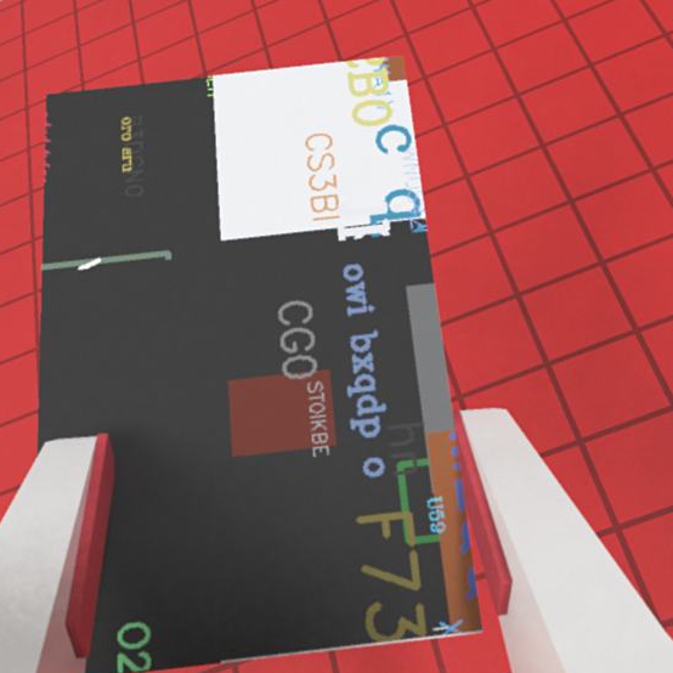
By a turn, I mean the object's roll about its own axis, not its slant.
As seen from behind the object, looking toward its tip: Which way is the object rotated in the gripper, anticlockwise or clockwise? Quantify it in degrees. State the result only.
anticlockwise, 7.1°
